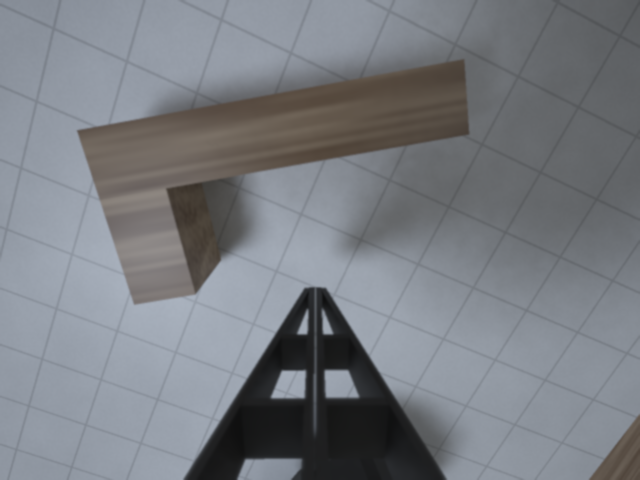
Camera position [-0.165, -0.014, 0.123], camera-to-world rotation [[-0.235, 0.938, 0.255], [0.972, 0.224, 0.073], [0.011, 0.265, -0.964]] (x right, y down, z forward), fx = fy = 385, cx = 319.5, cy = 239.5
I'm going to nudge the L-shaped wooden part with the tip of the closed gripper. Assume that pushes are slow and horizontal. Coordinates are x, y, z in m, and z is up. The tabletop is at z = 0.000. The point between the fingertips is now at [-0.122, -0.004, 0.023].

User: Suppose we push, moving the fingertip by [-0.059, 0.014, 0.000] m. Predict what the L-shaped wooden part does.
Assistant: It slides, and turns counterclockwise by about 15° (seen from above).

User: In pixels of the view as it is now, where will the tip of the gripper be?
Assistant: [425, 89]

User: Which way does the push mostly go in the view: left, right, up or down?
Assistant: up

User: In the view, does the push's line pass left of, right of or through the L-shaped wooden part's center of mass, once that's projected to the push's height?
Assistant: Right of it
